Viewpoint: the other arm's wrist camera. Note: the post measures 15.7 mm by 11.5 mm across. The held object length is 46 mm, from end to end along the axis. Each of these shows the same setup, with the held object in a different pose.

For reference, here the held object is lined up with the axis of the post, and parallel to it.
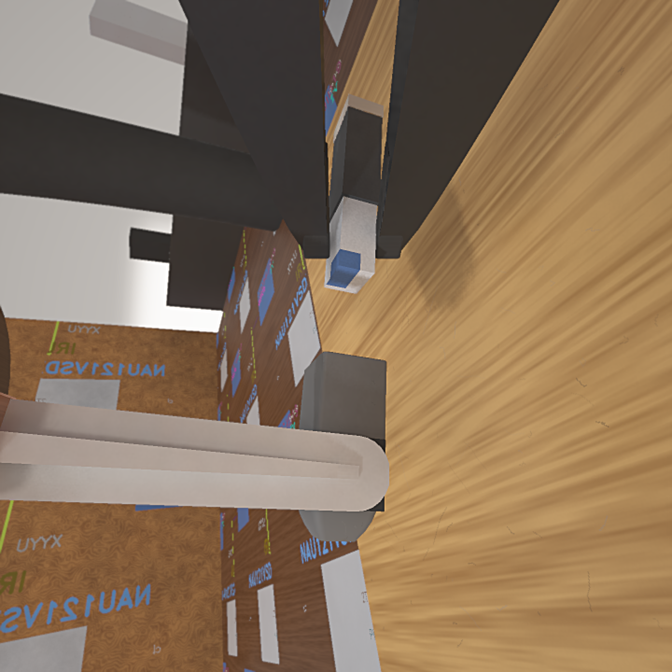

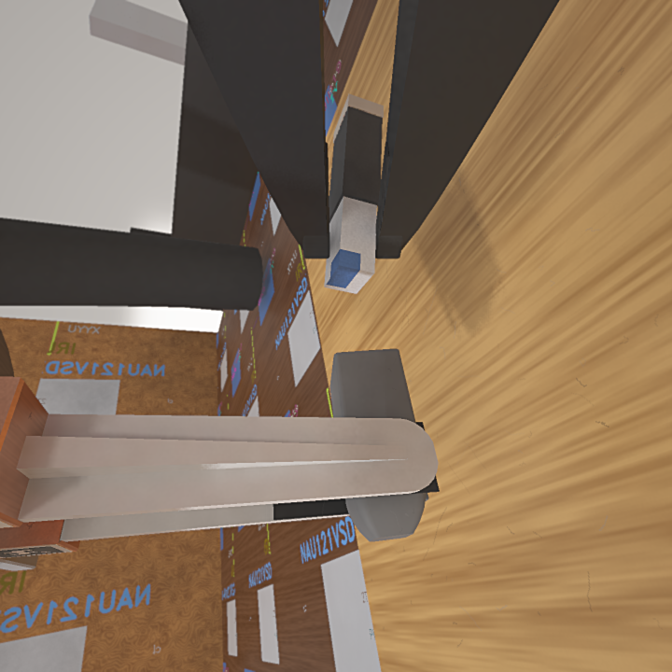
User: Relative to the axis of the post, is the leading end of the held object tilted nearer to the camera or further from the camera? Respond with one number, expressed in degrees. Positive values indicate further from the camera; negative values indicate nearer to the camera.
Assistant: 12
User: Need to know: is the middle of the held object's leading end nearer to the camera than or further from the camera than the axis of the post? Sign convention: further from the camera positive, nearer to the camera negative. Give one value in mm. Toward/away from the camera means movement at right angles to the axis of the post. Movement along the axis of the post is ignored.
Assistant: 2.9
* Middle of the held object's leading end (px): [362, 369]
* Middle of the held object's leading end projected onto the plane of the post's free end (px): [365, 285]
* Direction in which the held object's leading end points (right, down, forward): [-0.11, -0.84, 0.53]
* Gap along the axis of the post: 28.0 mm

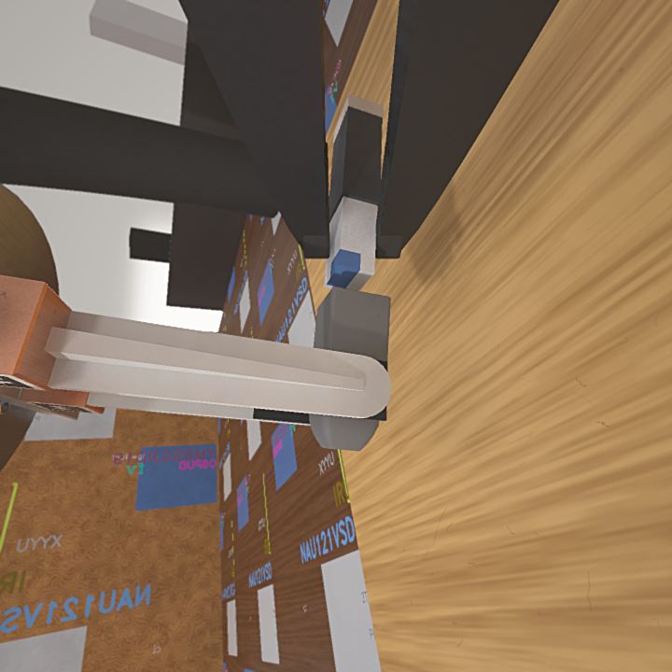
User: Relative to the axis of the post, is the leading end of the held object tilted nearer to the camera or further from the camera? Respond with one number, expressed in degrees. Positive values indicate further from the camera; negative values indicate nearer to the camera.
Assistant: -5
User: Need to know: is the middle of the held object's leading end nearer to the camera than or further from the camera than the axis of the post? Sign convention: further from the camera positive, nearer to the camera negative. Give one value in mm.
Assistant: 4.2
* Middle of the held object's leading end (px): [351, 303]
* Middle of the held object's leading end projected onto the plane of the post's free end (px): [352, 286]
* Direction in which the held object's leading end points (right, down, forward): [0.08, -0.96, 0.26]
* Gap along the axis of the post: 5.9 mm

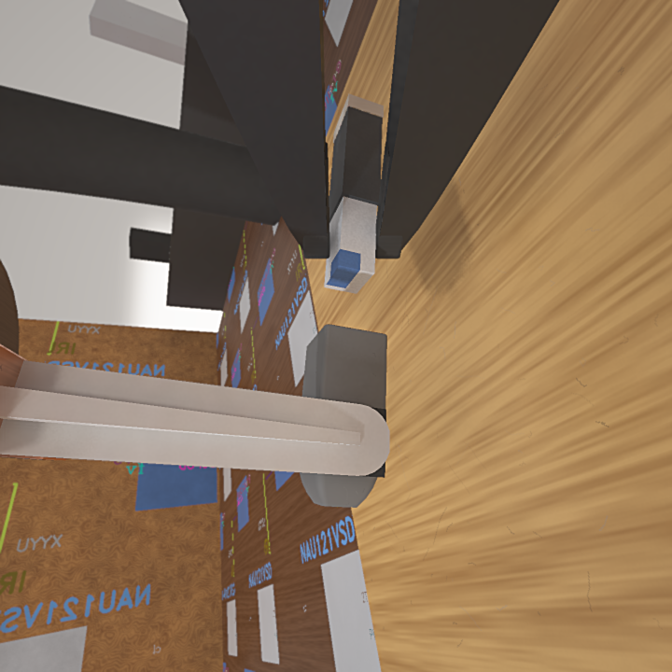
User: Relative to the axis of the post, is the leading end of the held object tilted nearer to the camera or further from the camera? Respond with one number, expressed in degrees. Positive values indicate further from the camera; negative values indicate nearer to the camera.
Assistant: 0
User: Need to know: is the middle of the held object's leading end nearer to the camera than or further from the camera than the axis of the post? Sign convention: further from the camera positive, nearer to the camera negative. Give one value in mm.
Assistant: 0.0
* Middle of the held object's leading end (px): [344, 340]
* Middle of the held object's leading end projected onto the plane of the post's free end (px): [348, 280]
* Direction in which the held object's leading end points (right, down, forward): [0.06, -0.94, 0.34]
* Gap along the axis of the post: 20.3 mm

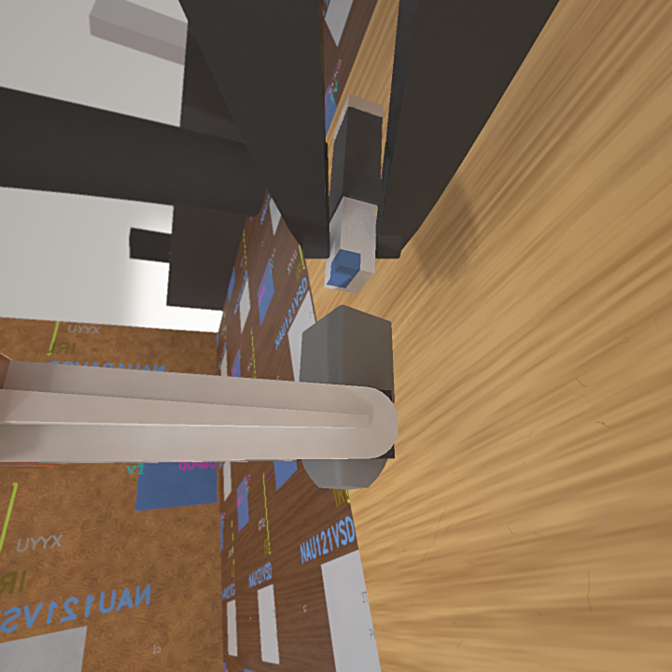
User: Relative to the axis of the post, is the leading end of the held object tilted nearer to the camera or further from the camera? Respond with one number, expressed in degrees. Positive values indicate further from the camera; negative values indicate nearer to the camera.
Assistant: 6
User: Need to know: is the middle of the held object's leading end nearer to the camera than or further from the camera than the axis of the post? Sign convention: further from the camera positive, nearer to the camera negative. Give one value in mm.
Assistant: -0.1
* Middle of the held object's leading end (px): [345, 327]
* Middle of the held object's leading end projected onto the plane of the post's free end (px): [348, 280]
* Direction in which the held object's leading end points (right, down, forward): [0.02, -0.90, 0.43]
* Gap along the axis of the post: 16.1 mm
